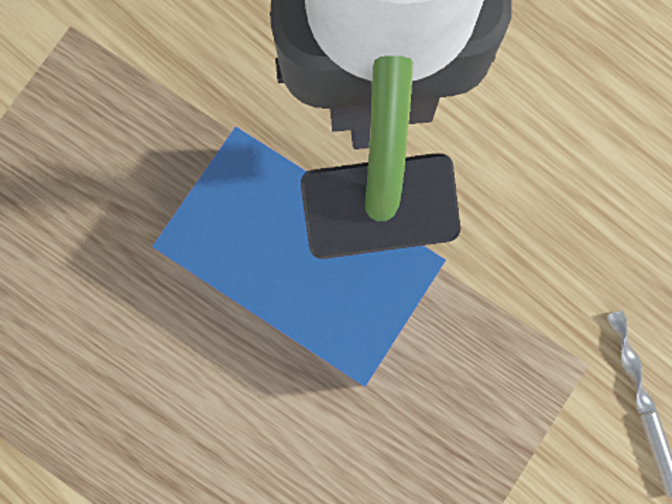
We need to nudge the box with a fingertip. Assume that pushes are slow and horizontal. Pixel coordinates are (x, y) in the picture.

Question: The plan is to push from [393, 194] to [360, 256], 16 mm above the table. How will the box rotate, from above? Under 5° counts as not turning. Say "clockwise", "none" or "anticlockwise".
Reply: clockwise
